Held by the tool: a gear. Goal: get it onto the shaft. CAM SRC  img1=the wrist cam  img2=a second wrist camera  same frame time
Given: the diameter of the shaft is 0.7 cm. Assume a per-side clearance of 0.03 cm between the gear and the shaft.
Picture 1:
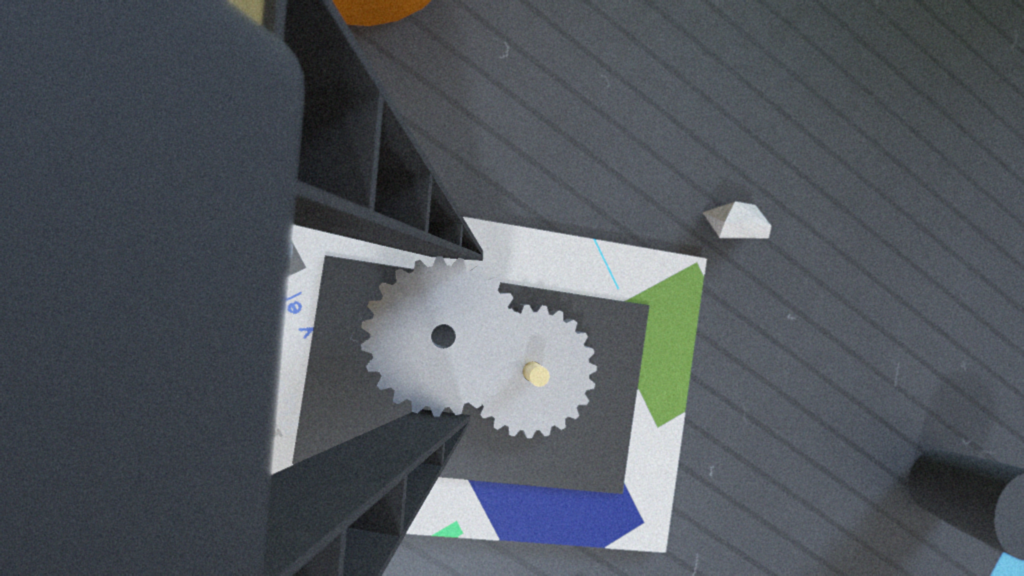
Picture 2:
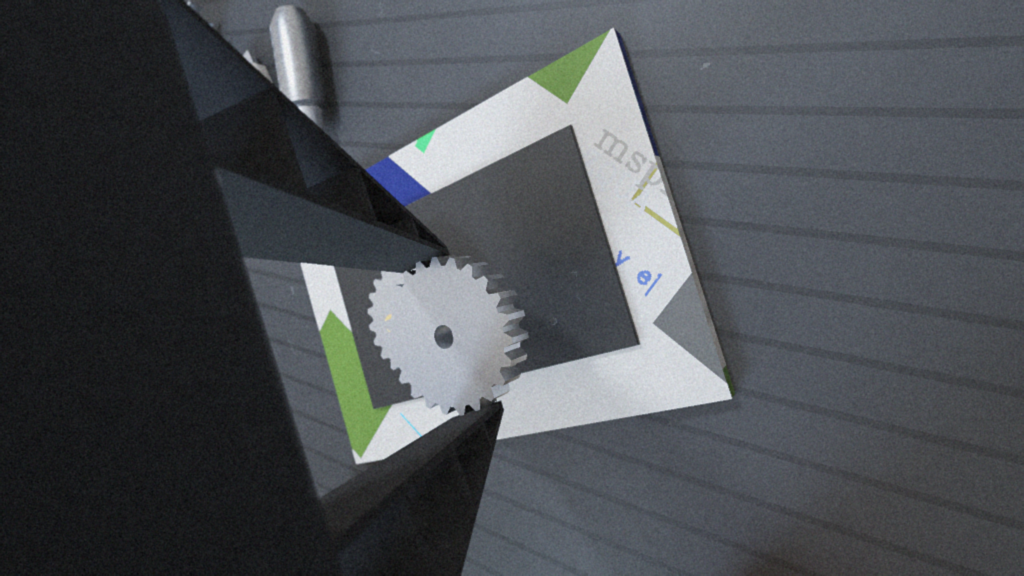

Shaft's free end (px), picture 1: (539, 376)
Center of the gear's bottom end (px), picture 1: (442, 334)
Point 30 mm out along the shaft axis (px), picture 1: (561, 392)
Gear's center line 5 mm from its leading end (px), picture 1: (442, 335)
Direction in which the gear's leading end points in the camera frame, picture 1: [-0.18, 0.00, 0.98]
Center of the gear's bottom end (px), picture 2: (461, 332)
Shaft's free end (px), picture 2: (391, 323)
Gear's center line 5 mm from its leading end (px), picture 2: (452, 334)
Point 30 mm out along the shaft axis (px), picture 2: (327, 337)
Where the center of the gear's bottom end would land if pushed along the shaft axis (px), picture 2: (475, 328)
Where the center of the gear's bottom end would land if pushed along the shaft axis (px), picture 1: (441, 332)
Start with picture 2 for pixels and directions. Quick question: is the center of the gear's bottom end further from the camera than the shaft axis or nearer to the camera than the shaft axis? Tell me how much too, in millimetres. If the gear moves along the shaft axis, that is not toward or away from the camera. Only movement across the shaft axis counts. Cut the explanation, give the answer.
Nearer, 37.0 mm
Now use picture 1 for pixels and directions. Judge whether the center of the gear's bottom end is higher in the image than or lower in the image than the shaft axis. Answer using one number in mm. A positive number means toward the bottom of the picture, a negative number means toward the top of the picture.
-16.1
